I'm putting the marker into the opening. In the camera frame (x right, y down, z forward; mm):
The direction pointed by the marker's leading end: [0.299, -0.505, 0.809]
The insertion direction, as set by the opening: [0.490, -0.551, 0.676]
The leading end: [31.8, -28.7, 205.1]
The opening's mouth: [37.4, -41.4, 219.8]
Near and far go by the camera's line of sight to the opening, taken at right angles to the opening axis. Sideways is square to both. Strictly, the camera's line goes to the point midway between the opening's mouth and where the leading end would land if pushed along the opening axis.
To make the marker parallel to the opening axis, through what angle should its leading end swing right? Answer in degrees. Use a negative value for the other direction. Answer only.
7
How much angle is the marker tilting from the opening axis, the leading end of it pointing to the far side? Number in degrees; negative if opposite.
12
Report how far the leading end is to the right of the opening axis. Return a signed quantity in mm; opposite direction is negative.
4.3
